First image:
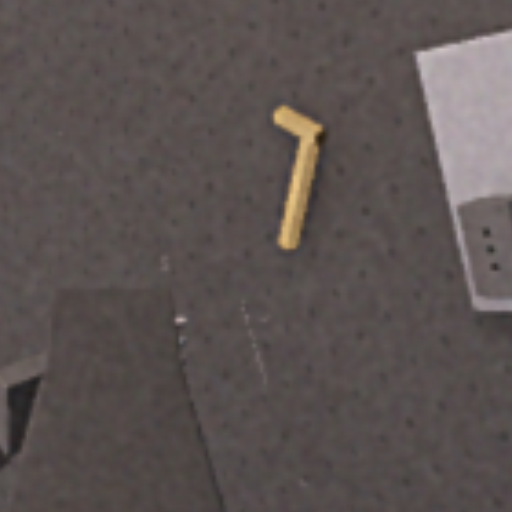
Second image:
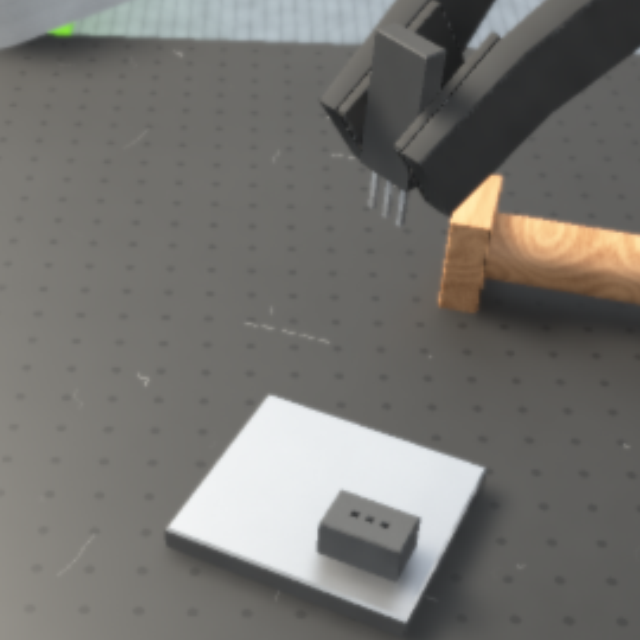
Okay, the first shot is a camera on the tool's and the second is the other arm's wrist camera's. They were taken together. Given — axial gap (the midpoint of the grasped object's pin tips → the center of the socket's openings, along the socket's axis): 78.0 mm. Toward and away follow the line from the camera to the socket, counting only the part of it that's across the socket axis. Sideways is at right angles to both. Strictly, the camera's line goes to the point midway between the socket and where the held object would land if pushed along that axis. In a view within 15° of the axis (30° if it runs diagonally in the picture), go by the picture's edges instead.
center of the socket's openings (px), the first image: [490, 250]
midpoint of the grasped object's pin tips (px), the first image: [184, 340]
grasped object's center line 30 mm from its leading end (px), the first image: [22, 405]
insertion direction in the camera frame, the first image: [0.81, -0.12, 0.57]
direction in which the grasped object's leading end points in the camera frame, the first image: [0.82, -0.16, 0.55]
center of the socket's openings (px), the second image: [370, 519]
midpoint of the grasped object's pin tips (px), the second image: [386, 215]
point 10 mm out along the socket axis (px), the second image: [374, 486]
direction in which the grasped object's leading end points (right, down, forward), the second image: [-0.06, 0.71, 0.70]
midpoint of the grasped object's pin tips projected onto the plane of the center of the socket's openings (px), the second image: [351, 522]
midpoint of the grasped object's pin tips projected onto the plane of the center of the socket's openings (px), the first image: [475, 235]
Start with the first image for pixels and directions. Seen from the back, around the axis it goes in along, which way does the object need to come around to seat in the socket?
Counterclockwise
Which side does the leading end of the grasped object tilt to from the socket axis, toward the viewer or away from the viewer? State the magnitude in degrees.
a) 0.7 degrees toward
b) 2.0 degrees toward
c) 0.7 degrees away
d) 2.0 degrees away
b
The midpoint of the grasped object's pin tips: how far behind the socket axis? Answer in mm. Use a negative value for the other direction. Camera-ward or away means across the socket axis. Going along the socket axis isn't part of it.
1.8
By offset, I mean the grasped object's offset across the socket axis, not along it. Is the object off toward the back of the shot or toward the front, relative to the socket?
Toward the back
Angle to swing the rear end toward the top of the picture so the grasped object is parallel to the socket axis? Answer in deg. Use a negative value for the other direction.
1.5
